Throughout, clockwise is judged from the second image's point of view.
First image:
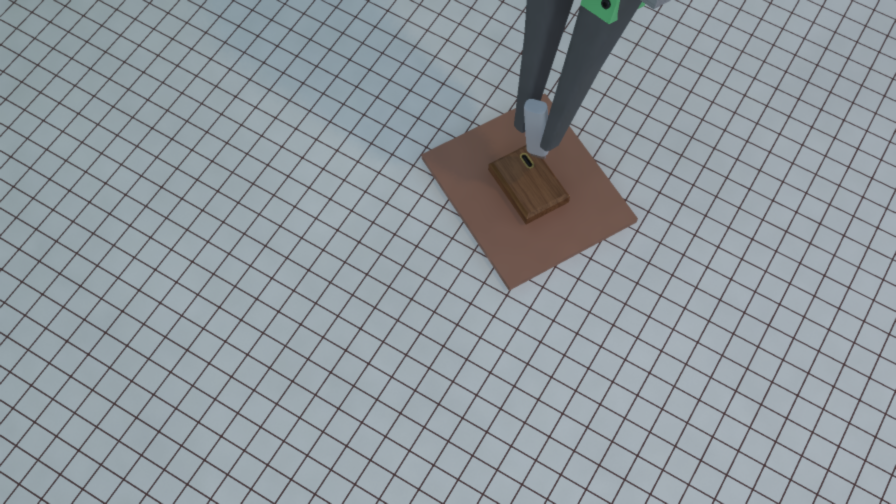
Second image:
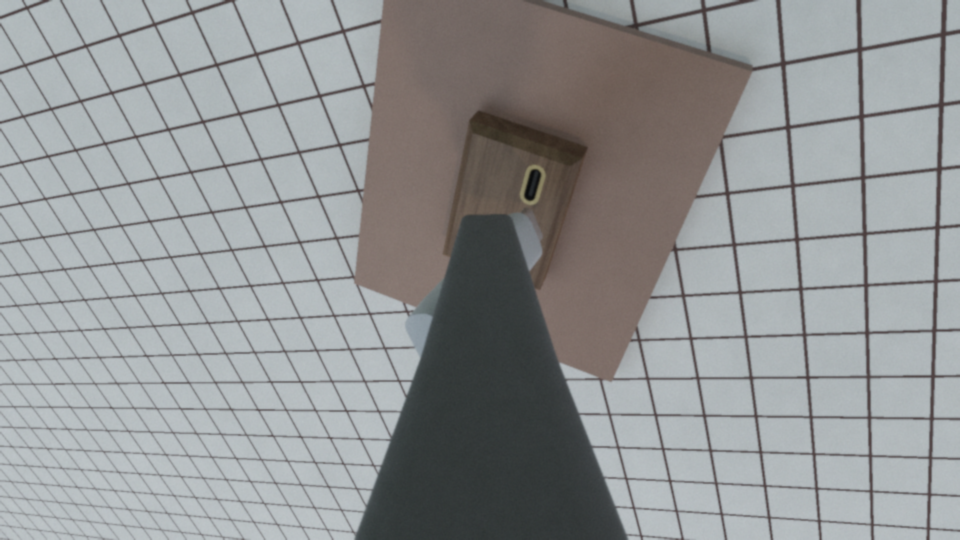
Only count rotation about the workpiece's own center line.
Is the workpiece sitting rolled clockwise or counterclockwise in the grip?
counterclockwise

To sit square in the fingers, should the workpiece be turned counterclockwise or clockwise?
clockwise

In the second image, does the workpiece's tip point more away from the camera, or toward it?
away

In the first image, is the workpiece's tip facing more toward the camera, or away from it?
away
